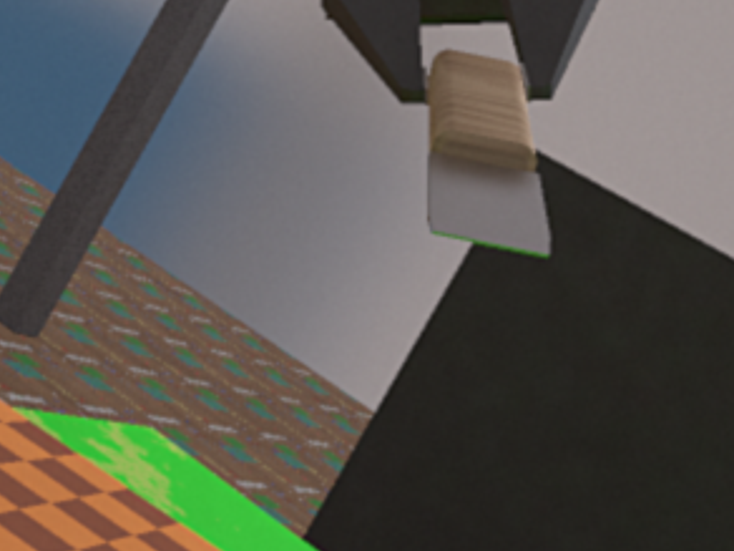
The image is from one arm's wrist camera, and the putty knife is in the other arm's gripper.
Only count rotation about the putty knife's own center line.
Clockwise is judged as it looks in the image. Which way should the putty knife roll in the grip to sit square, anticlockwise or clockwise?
Anticlockwise
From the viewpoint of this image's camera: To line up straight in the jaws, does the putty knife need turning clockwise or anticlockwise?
Anticlockwise
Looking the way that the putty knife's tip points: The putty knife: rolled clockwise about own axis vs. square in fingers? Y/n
No
